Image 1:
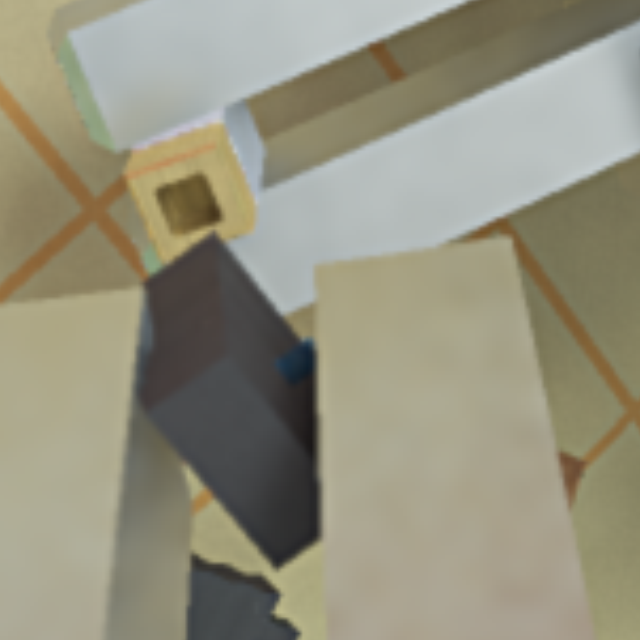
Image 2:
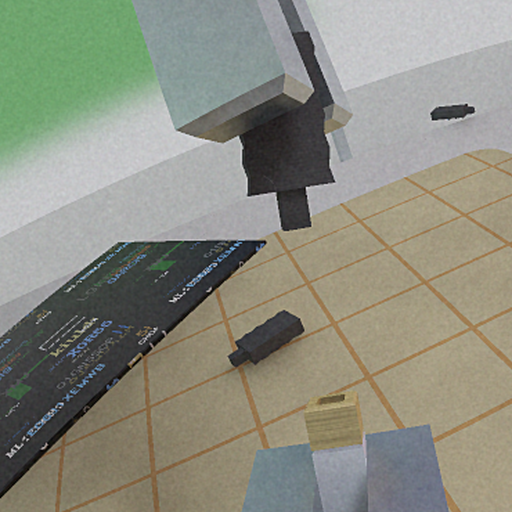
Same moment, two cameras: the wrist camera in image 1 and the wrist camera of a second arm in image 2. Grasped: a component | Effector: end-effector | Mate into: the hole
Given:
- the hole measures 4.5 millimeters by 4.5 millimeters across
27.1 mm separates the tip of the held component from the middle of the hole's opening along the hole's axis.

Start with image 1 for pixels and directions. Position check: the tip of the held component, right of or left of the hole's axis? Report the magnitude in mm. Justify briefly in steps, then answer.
Tip at (233, 303), hole at (188, 205)
Gap along the axis ≈ 27.1 mm
Pushed straight in, it lands at (251, 179)
Its miss has a component of 56.3 px right
Scale that way ≈ 12.57 px/mm
Offset = 56.3 / 12.57 = 4.5 mm
Answer: 4.5 mm right
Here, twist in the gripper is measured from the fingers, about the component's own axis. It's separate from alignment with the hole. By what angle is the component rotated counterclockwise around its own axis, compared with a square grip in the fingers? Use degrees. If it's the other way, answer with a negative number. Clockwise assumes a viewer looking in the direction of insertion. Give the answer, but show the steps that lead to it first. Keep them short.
Across its tip, its midline runs from (209, 320) to (257, 286)
Square in the fingers, that would run from (203, 308) to (262, 298)
So it's rolled about 28° counterclockwise
Answer: 28
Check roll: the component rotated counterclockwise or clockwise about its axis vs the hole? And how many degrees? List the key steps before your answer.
Across its tip, its midline runs from (209, 320) to (257, 286)
Matched to the hole, that would run from (205, 314) to (260, 292)
So it's rolled about 16° counterclockwise
Answer: 16° counterclockwise
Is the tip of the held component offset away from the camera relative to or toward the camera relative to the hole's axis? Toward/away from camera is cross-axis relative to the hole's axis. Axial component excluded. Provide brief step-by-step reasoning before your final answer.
Image 1: tip at (233, 303), hole at (188, 205)
Image 2: tip at (296, 228), hole at (330, 399)
Let g be the gap along the axis, d the offset away from image 1's camera, and s the offset to the right in image 1
s ≈ 4.5 mm
In image 1 it looks 5.6 mm out along the axis: 0.32 g + 0.95 d - 0.04 s = 5.6
In image 2 it looks 25.0 mm out along the axis: 0.97 g + 0.15 d - 0.19 s = 25.0
Solving: g = 27.1 mm, d = -3.1 mm
Answer: toward
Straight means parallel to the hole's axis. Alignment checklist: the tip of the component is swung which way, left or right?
left
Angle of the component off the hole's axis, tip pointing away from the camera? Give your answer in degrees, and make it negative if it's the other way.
5
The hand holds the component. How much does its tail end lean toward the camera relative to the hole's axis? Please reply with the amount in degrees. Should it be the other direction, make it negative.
5
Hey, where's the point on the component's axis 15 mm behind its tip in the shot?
(242, 380)
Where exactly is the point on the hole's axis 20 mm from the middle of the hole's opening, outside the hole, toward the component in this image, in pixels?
(167, 294)
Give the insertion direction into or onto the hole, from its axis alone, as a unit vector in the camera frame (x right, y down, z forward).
[0.05, -0.17, 0.98]
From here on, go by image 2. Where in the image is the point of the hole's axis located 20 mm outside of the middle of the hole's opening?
(307, 274)
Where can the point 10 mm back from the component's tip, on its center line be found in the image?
(285, 160)
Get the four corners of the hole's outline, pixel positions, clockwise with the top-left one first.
(318, 398), (345, 393), (343, 401), (315, 405)
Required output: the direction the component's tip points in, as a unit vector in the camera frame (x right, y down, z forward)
[0.15, 0.96, 0.22]
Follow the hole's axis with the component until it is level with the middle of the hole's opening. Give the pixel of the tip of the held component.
(329, 408)
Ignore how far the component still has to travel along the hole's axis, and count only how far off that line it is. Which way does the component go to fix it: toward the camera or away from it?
Away from the camera, 5.4 mm.
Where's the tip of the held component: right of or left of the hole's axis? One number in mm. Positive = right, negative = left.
-0.4
